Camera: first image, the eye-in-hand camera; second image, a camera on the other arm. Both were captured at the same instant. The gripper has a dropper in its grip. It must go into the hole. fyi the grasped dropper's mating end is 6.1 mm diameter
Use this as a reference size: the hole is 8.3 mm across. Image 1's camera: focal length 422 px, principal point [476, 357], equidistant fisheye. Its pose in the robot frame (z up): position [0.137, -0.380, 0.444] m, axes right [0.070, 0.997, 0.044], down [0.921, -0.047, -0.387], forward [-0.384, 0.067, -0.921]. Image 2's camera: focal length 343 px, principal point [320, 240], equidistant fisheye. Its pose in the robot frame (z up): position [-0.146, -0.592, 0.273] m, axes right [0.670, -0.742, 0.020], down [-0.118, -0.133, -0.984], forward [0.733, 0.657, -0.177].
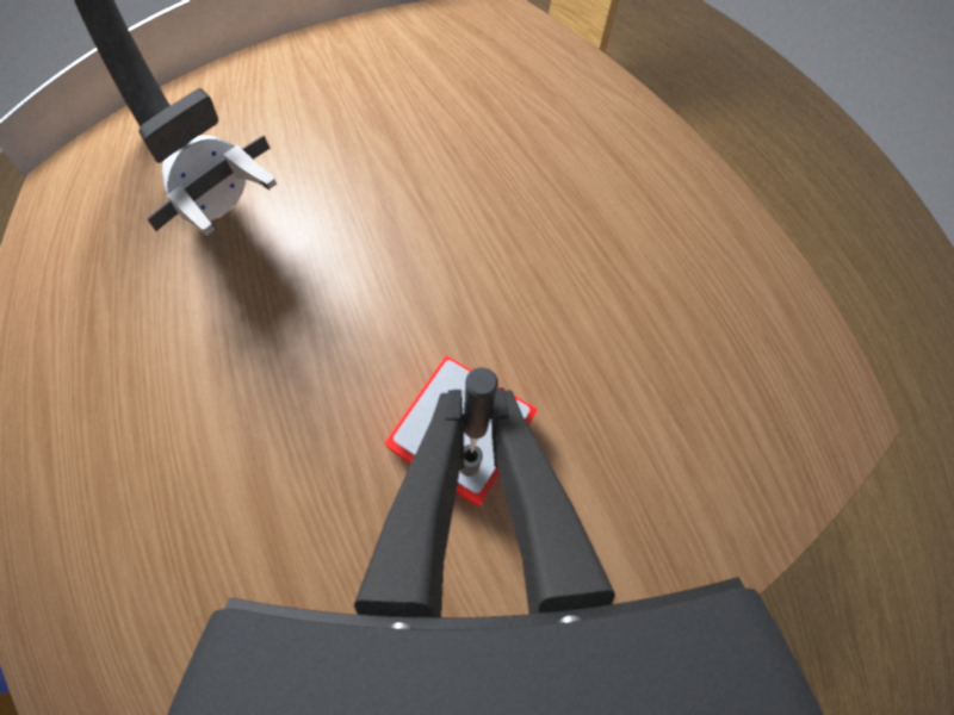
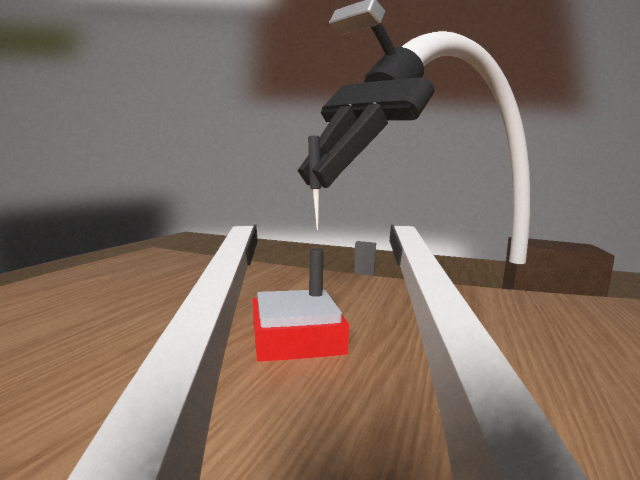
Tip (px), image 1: [472, 450]
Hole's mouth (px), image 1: [471, 455]
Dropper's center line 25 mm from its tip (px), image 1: [474, 437]
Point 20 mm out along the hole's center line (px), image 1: [472, 449]
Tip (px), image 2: [317, 230]
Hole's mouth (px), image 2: [316, 249]
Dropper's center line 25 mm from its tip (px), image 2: [316, 204]
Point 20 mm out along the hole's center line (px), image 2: [317, 229]
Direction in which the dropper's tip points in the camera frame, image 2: [0.04, 0.97, 0.23]
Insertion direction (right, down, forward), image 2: [-0.02, 0.98, 0.18]
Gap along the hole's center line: 19.3 mm
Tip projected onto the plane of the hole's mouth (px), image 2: [317, 249]
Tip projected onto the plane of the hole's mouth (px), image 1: [471, 456]

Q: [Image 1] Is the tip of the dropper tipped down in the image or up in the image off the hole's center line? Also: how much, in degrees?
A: 4 deg down

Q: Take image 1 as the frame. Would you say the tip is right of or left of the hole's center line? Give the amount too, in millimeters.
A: 0.0 mm

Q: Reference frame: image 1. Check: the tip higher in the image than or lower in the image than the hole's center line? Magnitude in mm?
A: 0.7 mm lower
